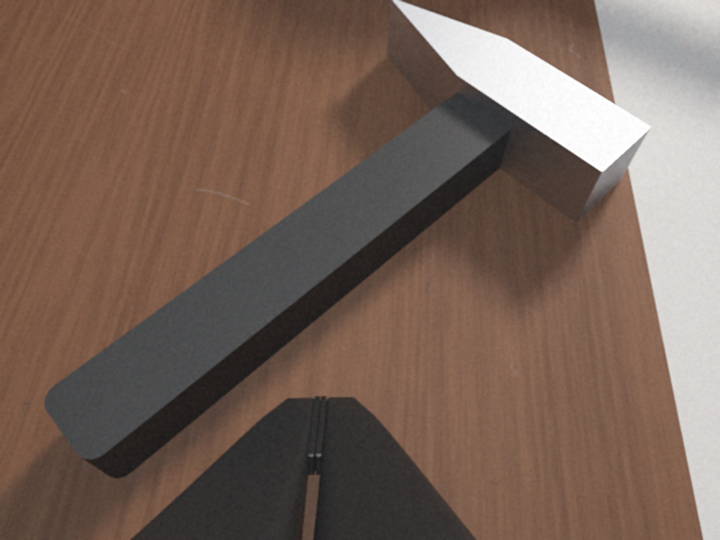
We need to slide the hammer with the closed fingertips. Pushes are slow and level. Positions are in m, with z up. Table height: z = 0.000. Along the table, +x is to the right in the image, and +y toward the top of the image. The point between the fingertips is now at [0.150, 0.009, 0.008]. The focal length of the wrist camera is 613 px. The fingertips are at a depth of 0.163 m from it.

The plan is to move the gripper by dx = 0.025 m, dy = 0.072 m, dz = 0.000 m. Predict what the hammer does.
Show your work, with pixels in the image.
The push goes from [320, 404] to [404, 190].
In the image, it goes mostly up.
The center of mass is at [496, 122]. Projected to the push's height, it's at [493, 132].
The push's line passes left of the center of mass.
Pushing up, left of the center of mass, turns it clockwise.
Answer: It slides, and turns clockwise by about 15° (seen from above).

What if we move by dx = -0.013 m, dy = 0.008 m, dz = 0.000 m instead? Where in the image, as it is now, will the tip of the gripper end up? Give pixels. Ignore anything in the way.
[274, 376]

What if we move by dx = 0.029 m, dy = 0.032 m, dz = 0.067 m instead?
[456, 136]

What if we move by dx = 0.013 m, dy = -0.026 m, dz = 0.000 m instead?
[370, 509]

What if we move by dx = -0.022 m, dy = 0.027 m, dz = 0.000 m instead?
[247, 312]
